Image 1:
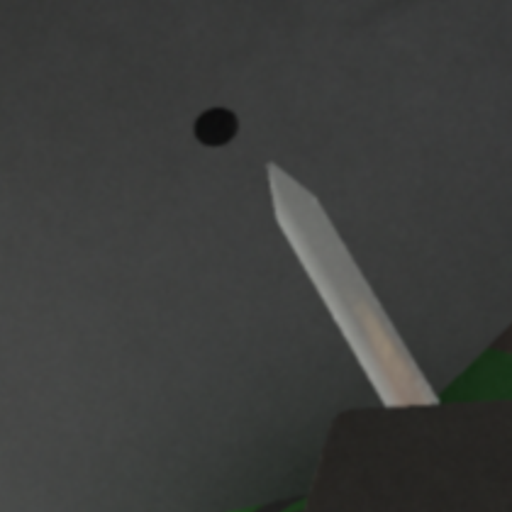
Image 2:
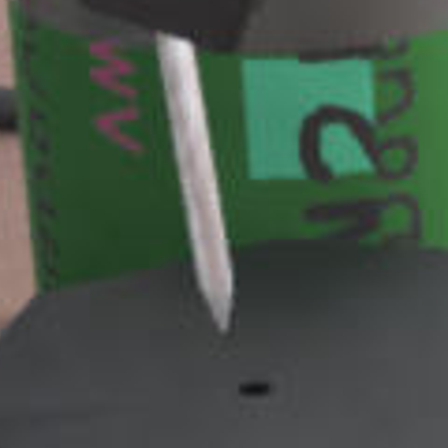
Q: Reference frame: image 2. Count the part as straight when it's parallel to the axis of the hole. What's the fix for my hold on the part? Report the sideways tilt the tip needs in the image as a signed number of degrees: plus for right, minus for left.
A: -5°
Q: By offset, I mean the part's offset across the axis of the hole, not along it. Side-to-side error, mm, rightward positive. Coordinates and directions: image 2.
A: -2.8 mm
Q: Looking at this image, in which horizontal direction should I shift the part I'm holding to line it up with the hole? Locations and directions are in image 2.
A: To the right.
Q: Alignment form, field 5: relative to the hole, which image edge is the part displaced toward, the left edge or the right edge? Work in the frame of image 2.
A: Left edge
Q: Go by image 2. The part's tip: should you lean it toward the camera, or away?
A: away
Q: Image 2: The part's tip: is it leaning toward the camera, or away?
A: toward
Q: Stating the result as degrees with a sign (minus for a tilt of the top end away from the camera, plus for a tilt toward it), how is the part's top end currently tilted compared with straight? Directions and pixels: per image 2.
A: -12°
